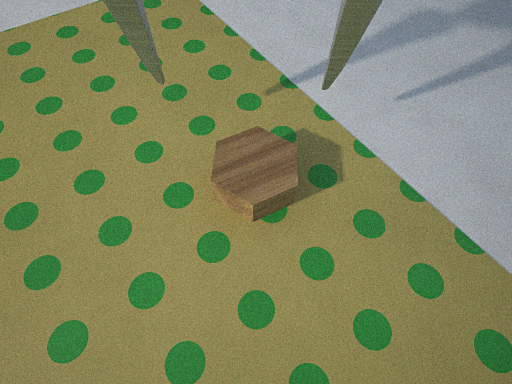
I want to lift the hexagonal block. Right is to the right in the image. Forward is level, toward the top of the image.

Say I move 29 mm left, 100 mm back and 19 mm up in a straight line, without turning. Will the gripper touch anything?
No
